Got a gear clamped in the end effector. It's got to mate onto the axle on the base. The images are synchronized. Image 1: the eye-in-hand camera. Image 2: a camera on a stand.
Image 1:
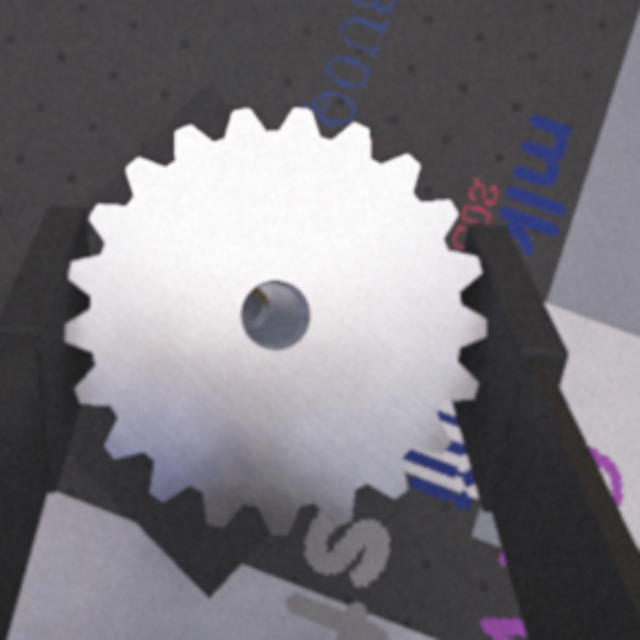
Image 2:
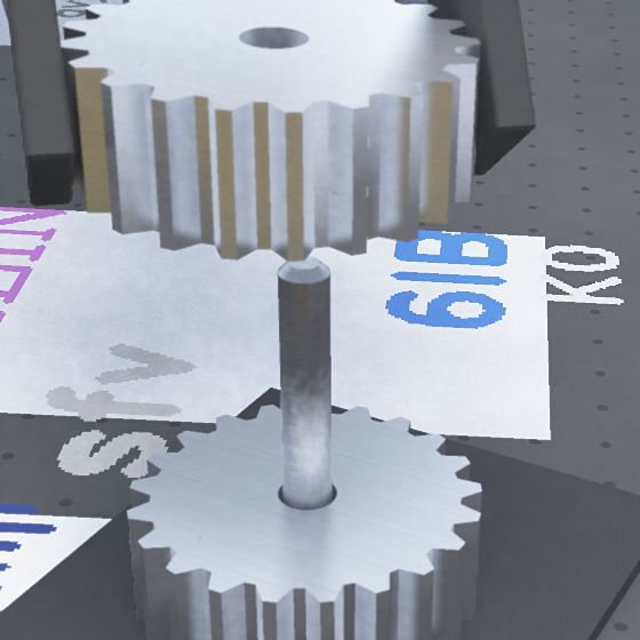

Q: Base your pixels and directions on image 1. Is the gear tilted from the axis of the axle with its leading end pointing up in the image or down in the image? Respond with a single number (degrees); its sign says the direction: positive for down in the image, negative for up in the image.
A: -0.1
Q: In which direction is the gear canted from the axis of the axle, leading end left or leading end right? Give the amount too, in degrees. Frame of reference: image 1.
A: right, 0.3 deg
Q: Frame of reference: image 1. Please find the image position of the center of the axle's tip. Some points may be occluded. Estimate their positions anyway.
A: x=247, y=307
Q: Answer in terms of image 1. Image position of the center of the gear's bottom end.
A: x=270, y=314
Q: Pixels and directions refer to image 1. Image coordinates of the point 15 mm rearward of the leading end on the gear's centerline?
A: x=274, y=314
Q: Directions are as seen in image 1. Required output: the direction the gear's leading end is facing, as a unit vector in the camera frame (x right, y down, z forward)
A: [0.00, 0.13, 0.99]
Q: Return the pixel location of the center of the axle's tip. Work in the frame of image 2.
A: x=303, y=262
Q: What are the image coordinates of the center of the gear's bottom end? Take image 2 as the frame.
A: x=276, y=174
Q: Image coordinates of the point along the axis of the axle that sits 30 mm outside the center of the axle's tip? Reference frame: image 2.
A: x=300, y=54
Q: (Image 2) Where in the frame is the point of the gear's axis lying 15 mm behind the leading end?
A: x=274, y=67
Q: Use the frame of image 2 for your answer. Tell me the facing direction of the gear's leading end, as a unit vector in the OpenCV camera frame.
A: [-0.07, 0.85, 0.52]
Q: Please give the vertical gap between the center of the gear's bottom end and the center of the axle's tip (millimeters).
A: 13.0 mm
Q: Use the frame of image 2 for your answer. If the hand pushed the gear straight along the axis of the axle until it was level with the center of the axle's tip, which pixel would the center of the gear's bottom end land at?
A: x=279, y=261
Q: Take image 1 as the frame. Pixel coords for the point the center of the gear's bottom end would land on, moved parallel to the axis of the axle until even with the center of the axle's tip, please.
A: x=267, y=313
